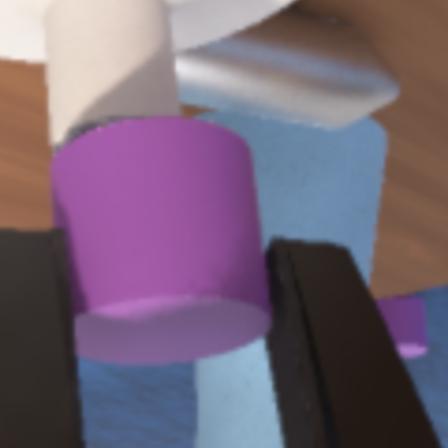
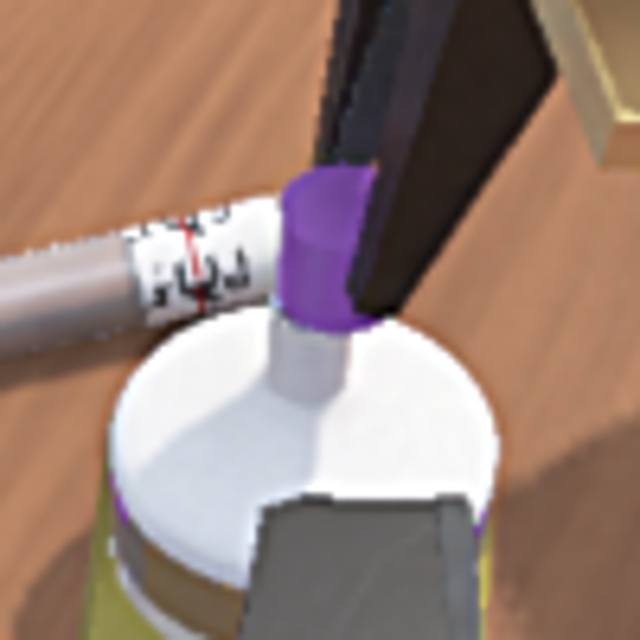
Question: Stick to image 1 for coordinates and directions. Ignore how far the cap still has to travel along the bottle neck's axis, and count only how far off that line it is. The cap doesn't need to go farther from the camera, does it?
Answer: Yes, it does.
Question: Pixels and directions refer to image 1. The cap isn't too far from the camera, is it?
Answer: No, it isn't.
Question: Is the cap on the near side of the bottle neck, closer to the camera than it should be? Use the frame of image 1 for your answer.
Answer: Yes
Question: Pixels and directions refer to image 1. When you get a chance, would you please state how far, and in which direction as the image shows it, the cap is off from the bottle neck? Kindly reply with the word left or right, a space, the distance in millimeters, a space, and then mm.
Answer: right 2.4 mm
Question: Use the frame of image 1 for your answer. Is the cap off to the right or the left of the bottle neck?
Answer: It's off to the right.
